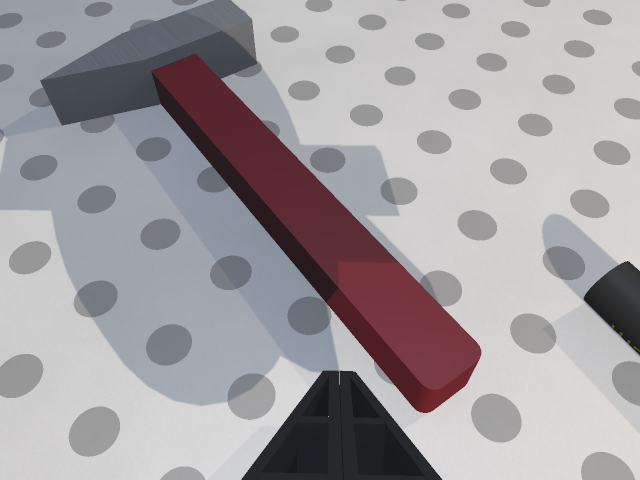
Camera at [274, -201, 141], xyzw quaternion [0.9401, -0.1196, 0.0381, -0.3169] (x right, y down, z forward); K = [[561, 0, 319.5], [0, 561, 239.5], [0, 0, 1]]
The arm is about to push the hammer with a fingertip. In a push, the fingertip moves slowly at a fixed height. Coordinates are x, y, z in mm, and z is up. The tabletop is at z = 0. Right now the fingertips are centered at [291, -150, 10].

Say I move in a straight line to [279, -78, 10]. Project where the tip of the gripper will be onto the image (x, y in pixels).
[238, 186]

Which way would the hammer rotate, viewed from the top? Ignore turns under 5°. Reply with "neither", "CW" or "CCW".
neither

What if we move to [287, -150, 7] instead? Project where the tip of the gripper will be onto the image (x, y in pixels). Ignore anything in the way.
[320, 399]

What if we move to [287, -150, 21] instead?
[320, 376]
